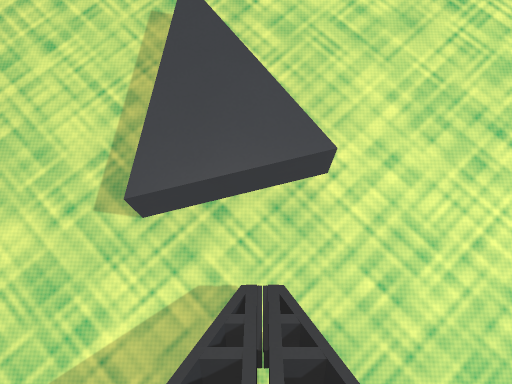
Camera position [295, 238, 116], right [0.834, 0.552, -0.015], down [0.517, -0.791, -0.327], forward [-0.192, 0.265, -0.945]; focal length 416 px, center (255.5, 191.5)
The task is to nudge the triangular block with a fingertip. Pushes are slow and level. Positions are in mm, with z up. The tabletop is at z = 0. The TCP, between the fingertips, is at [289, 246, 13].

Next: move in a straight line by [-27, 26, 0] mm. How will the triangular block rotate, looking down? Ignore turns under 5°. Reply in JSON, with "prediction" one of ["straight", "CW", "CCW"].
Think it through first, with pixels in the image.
The push goes from [262, 294] to [230, 156].
In the image, it goes mostly up.
The center of mass is at [217, 115]. Projected to the push's height, it's at [215, 108].
The push's line passes through the center of mass.
Pushing up, through the center of mass, slides it with almost no turn.
Answer: {"prediction": "straight"}

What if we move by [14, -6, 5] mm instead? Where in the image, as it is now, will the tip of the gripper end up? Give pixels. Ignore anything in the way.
[301, 352]

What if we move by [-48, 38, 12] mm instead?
[186, 61]
